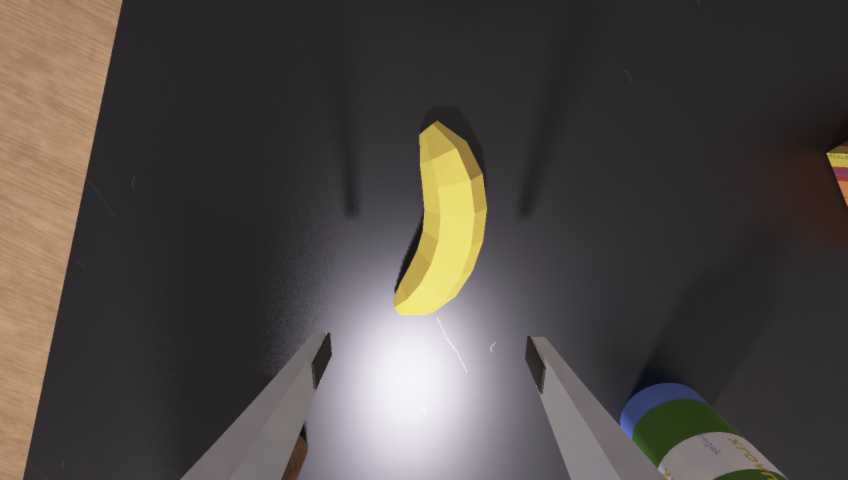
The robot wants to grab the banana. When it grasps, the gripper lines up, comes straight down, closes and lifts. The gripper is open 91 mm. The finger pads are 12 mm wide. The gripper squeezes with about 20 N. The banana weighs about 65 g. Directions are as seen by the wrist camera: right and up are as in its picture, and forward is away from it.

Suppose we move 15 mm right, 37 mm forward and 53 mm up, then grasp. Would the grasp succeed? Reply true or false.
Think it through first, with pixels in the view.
Open fingertips: [374, 231] and [532, 233]
Their height above the table: 10 mm
Way in: clear.
The fingers overlap it by 20 mm from their tips.
Width at the pads: 36 mm
Once gripped, the pads press on it about 10° from head-on.
Weight: about 65 g
Center of mass: [443, 233], 5 mm horizontally from the middle of where it's gripped
The pads can hold that.
Answer: true

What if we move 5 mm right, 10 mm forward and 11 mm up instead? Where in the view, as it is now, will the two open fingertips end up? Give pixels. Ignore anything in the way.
[346, 315] and [529, 318]

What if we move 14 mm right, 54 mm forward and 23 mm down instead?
[376, 354] and [522, 357]

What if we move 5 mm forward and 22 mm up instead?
[334, 294] and [522, 297]

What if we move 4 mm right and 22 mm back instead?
[327, 359] and [553, 364]

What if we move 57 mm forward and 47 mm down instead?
[355, 391] and [499, 394]

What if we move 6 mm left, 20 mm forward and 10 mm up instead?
[329, 314] and [503, 316]

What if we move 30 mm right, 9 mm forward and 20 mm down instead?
[397, 377] and [582, 381]
